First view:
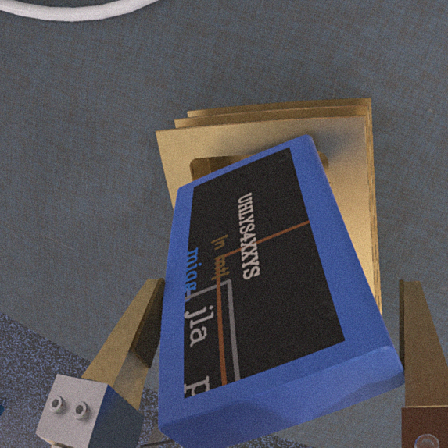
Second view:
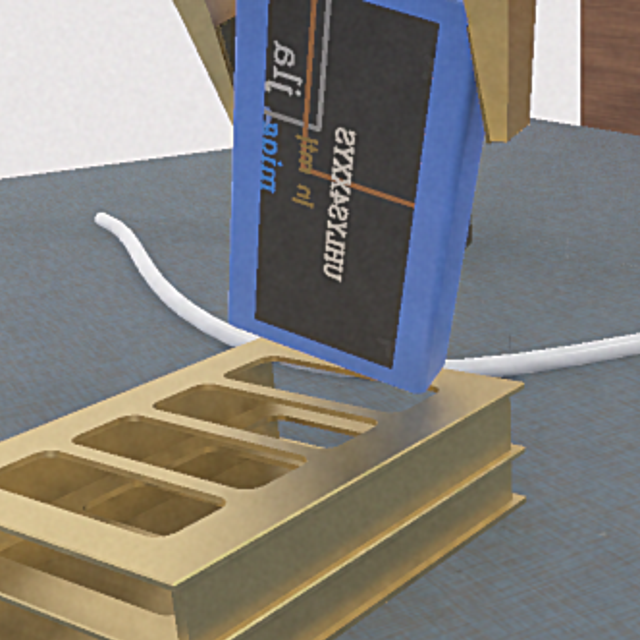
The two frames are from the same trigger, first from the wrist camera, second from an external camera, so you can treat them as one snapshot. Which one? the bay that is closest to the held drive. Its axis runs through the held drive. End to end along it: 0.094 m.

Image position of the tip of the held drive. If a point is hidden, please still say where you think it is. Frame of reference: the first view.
(249, 178)
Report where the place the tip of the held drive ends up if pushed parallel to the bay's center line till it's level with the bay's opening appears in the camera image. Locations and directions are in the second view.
(338, 377)
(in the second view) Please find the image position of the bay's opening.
(328, 382)
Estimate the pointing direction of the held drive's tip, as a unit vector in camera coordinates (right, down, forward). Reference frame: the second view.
[-0.12, 0.74, 0.66]
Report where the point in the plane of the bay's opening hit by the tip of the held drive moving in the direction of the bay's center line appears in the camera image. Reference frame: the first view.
(256, 169)
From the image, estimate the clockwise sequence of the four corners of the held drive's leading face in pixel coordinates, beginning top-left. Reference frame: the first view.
(176, 189), (309, 133), (322, 168), (196, 220)
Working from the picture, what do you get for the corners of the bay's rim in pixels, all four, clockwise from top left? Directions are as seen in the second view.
(216, 376), (269, 354), (446, 388), (396, 414)
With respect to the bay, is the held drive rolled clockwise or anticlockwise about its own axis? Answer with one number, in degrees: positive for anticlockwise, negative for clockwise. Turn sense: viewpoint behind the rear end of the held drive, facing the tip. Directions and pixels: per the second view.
13
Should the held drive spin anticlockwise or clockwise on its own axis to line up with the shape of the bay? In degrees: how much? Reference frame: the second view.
13° clockwise
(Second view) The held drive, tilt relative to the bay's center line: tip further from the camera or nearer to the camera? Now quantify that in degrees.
20° further
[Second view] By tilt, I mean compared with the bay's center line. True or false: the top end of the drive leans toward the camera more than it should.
True
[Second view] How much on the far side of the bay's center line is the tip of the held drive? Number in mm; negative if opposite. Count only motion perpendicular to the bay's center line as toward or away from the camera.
2.9
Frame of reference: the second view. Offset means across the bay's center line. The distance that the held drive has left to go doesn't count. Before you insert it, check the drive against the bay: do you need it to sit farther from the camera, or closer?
Closer
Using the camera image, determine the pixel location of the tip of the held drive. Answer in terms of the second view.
(336, 343)
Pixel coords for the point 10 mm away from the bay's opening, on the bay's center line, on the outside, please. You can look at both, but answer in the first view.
(249, 189)
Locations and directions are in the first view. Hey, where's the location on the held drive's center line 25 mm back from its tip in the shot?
(252, 217)
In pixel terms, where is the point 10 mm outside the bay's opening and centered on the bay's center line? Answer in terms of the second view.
(325, 343)
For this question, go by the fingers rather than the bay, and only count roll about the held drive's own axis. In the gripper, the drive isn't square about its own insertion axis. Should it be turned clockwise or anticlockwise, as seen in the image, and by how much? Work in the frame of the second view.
clockwise, 11°
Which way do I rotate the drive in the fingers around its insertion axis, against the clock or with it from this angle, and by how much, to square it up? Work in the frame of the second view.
With the clock, 11°
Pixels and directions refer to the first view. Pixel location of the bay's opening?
(257, 178)
